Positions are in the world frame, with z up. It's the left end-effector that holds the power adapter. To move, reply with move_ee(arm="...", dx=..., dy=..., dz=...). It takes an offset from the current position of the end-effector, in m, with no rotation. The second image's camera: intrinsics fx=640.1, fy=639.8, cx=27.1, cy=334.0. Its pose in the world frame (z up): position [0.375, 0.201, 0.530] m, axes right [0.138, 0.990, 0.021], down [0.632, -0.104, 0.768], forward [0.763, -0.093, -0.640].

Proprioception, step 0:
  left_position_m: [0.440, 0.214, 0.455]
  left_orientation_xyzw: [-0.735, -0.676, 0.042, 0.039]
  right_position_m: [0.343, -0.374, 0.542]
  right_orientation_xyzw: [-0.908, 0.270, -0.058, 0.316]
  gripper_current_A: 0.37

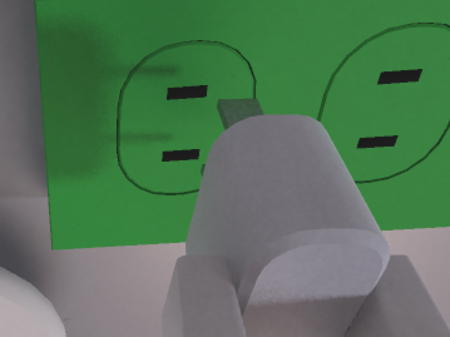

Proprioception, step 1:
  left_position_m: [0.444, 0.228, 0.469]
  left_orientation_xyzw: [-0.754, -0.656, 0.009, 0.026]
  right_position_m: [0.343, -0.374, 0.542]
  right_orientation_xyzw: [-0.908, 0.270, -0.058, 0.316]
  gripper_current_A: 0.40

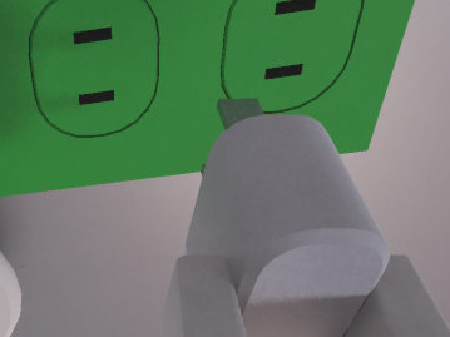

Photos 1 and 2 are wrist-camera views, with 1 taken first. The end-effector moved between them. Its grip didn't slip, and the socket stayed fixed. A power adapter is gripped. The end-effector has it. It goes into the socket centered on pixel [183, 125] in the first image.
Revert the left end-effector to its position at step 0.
move_ee(arm="left", dx=-0.004, dy=-0.014, dz=-0.014)
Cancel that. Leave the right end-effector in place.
move_ee(arm="right", dx=0.000, dy=0.000, dz=0.000)
